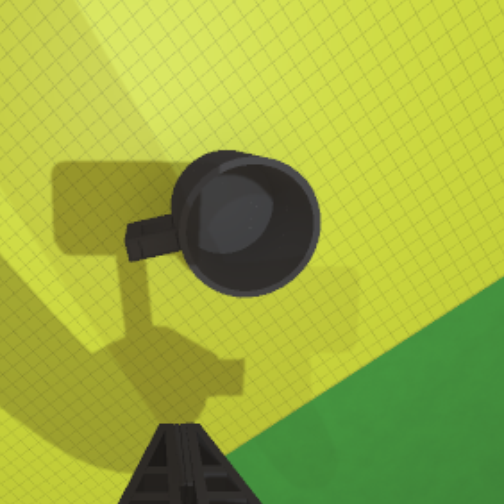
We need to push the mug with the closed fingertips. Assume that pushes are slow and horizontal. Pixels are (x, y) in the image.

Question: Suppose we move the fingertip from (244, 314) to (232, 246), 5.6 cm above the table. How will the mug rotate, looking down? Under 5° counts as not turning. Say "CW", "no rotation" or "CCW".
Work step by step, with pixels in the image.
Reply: In the image, it goes mostly up.
The center of mass is at (222, 217). Projected to the push's height, it's at (228, 223).
The push's line passes through the center of mass.
Pushing up, through the center of mass, slides it with almost no turn.
Answer: no rotation
